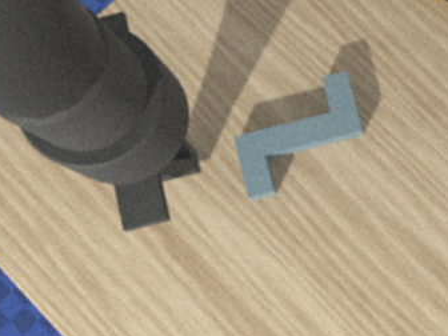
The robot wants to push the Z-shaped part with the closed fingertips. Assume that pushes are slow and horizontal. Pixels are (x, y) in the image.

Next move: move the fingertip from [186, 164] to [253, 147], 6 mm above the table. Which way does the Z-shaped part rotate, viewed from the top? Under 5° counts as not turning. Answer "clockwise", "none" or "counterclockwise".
none
